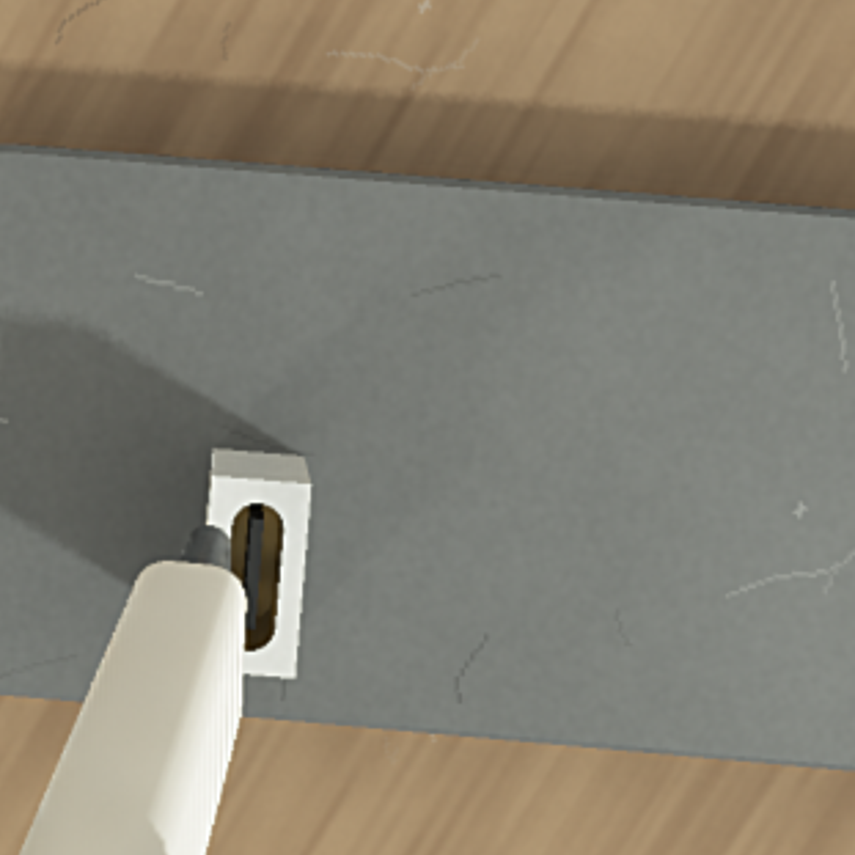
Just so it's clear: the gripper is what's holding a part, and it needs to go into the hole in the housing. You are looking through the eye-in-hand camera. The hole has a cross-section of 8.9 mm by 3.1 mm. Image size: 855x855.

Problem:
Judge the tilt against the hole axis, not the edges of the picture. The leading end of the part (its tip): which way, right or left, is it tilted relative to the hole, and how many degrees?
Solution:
Right, 8°

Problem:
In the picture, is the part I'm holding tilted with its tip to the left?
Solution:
No

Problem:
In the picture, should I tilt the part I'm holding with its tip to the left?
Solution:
Yes

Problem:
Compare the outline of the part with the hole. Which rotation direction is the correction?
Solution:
Clockwise

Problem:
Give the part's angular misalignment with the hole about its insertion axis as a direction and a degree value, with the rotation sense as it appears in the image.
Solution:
anticlockwise 2 deg

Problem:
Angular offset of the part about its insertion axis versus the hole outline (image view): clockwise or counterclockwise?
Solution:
counterclockwise

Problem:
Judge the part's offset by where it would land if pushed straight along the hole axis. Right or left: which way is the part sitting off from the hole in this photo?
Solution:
left

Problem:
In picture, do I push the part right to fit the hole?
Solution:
Yes

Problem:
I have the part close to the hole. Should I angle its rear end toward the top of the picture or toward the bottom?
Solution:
Top

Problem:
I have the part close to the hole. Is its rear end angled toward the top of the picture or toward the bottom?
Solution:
Bottom

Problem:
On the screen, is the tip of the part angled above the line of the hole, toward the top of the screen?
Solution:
Yes
